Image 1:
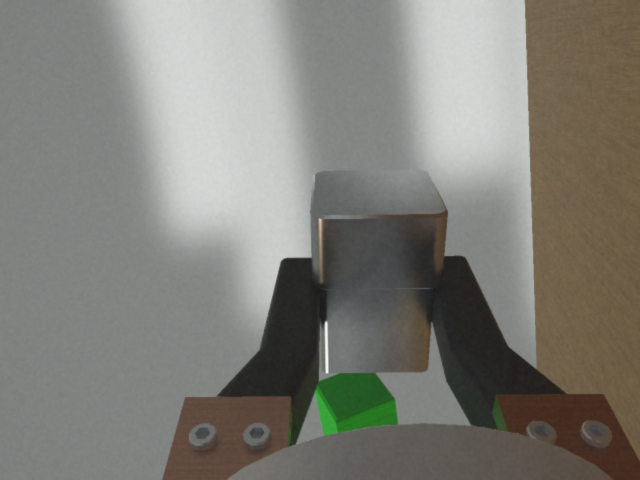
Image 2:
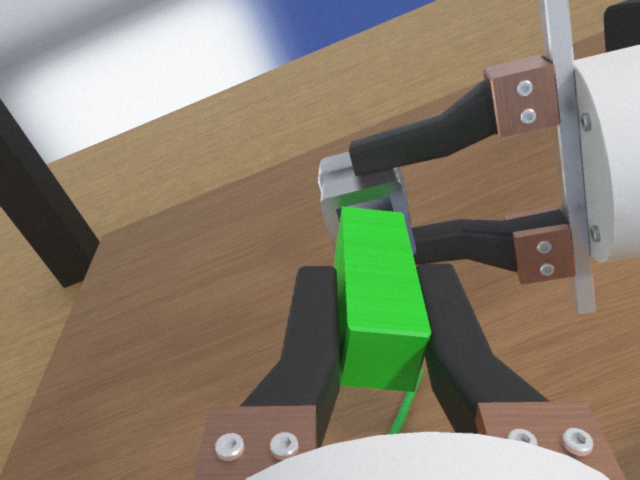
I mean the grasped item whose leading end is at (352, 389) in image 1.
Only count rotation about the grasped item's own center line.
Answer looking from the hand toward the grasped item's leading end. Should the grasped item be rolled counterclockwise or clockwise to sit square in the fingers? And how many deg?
8.1° counterclockwise
